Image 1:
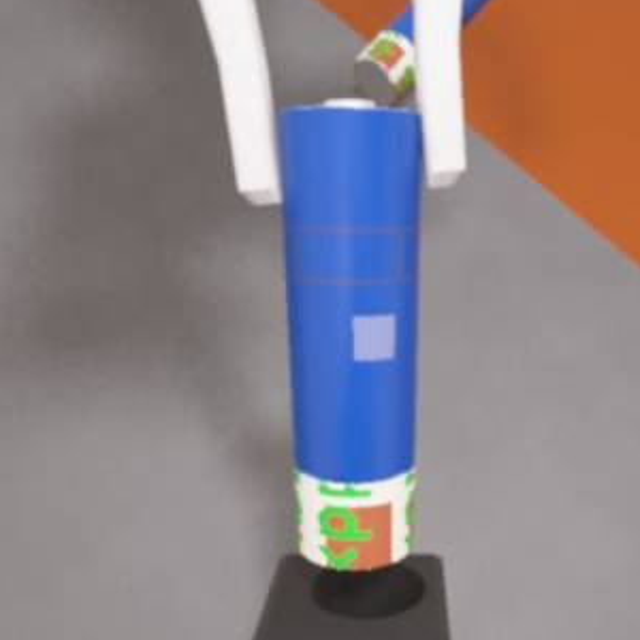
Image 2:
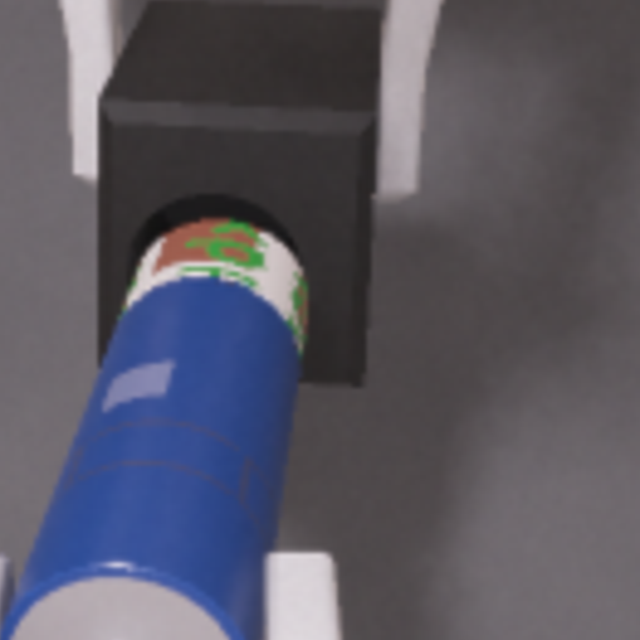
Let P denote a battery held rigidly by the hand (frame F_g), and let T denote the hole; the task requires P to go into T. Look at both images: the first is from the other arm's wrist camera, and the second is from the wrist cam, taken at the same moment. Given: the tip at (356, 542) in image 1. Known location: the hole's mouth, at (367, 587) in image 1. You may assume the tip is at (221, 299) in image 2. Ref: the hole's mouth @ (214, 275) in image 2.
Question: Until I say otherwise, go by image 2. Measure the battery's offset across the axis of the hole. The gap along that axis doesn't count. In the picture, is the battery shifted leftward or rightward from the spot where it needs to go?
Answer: It's shifted rightward.
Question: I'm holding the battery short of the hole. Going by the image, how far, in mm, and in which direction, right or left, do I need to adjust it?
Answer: 1.5 mm, left
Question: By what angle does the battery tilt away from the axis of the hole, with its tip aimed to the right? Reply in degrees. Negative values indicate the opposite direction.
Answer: 0.8
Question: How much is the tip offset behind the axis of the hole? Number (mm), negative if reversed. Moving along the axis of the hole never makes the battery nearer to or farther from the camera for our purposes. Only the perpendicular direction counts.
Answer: -2.0
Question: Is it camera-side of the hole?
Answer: Yes.
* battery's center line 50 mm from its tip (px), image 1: (352, 256)
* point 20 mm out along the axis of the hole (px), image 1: (365, 490)
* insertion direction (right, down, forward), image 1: [0.00, 0.92, 0.39]
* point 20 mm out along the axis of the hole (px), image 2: (196, 348)
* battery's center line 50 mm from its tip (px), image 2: (160, 536)
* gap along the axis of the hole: 10.4 mm
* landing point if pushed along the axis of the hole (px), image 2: (228, 263)
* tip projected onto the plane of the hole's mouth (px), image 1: (357, 591)
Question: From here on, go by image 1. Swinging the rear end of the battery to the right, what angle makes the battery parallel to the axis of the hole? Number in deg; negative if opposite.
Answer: -0.9
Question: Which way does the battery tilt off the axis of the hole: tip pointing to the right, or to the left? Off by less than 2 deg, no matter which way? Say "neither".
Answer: neither
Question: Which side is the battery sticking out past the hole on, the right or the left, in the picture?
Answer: left
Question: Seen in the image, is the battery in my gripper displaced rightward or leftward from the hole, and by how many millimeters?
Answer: Leftward, 1.9 mm
